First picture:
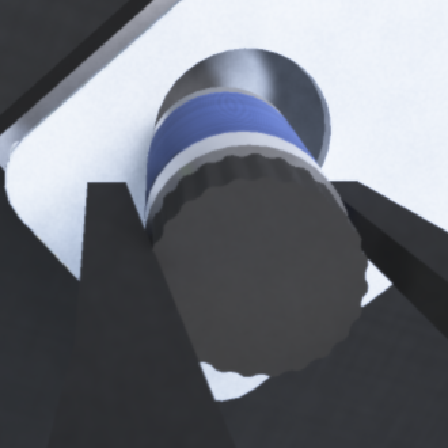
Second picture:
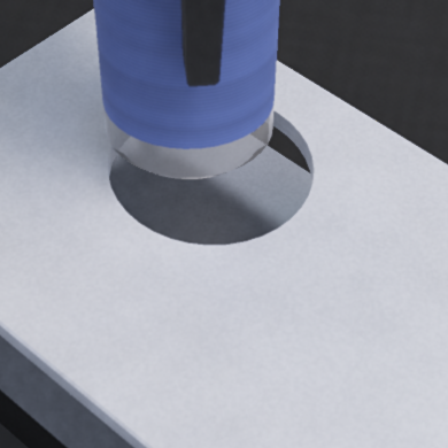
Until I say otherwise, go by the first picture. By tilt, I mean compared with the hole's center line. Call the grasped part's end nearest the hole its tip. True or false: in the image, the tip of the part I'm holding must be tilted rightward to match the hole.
False
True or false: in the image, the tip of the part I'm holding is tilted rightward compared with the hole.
True
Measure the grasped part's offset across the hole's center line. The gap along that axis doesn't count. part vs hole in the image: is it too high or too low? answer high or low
low
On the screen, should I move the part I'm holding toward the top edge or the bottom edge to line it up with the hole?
top
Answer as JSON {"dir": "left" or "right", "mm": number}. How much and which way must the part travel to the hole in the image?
{"dir": "right", "mm": 4.8}
